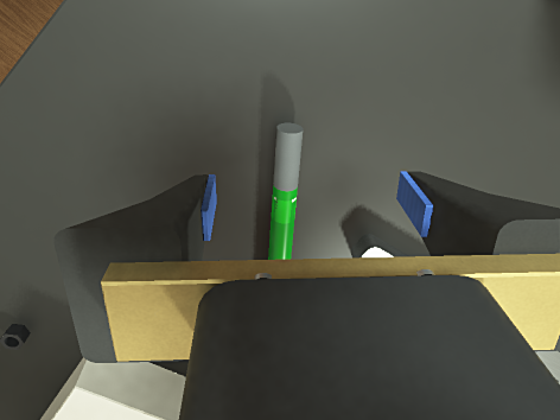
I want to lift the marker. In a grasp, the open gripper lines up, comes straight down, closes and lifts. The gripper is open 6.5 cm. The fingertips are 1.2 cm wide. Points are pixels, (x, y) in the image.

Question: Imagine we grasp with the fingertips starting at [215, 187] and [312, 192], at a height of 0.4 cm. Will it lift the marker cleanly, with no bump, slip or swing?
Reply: Yes.
